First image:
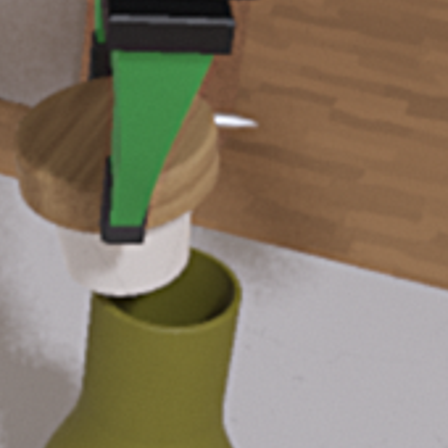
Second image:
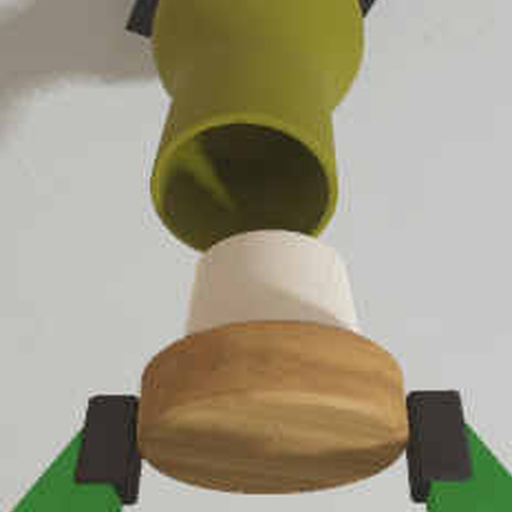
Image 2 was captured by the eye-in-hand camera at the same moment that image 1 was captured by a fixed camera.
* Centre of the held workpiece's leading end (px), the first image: [126, 255]
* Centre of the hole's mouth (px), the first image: [167, 284]
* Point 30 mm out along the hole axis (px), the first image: [183, 163]
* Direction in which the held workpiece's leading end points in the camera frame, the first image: [0.15, 0.77, 0.62]
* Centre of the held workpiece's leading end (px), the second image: [270, 278]
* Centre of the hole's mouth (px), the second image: [243, 195]
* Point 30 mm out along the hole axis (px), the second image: [232, 331]
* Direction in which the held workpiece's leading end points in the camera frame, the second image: [-0.02, -0.90, 0.44]
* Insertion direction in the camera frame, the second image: [0.01, -0.81, 0.59]
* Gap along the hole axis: 9.9 mm
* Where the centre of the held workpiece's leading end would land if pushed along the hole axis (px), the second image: [271, 238]
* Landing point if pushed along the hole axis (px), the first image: [121, 294]

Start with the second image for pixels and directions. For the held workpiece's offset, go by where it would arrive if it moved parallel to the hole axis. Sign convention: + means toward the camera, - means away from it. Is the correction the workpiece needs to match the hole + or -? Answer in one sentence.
The correction is +.

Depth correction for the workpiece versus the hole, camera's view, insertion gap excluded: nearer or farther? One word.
nearer

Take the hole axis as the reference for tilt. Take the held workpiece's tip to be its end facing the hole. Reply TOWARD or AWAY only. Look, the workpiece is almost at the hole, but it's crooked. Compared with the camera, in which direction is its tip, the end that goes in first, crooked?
TOWARD

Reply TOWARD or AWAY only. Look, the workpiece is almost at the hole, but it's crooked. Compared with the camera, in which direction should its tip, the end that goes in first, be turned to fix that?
AWAY

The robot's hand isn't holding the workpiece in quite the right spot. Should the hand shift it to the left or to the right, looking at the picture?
It should shift it to the left.

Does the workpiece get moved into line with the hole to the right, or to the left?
left

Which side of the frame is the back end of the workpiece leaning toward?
Right

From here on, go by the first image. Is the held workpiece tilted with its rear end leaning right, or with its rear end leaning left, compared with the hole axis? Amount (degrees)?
10° left
